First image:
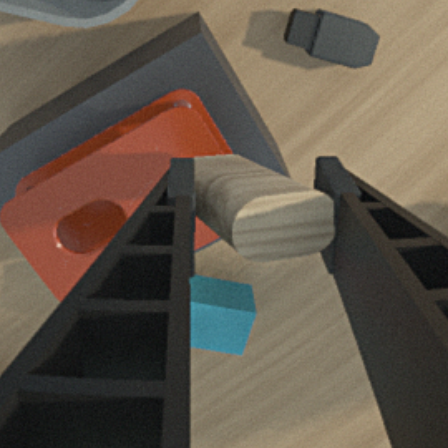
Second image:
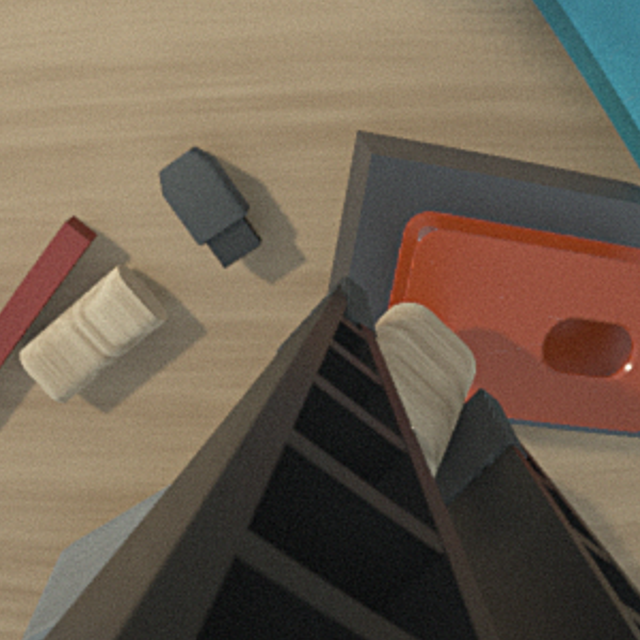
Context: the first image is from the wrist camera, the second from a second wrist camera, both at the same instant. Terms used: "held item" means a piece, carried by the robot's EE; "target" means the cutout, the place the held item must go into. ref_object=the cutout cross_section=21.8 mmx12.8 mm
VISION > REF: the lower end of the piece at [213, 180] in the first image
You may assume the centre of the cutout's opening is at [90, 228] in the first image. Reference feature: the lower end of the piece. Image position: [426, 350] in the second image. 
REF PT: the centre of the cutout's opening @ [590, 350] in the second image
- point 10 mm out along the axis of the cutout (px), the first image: [85, 245]
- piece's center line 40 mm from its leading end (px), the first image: [279, 222]
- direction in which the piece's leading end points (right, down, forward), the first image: [-0.28, -0.05, 0.96]
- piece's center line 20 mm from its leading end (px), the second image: [405, 385]
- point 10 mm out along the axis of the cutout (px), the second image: [605, 367]
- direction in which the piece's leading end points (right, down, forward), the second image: [0.32, -0.17, 0.93]
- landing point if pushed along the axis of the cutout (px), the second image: [417, 326]
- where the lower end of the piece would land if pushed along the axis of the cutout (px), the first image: [211, 161]

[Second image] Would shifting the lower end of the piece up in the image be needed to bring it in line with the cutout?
no

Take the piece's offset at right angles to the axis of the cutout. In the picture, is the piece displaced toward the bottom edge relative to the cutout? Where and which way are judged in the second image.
No

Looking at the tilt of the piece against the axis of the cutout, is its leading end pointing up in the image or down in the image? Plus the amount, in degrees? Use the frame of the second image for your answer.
down, 3°

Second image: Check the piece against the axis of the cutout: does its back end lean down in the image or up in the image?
up

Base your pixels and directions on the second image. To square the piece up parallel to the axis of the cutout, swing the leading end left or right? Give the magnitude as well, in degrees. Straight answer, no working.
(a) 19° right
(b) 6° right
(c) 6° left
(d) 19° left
d

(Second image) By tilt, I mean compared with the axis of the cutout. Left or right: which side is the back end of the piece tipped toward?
Left

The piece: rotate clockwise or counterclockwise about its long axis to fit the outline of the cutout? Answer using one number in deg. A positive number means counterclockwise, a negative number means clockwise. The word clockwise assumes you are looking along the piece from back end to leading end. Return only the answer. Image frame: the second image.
+31

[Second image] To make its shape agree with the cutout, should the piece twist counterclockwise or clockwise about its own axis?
counterclockwise
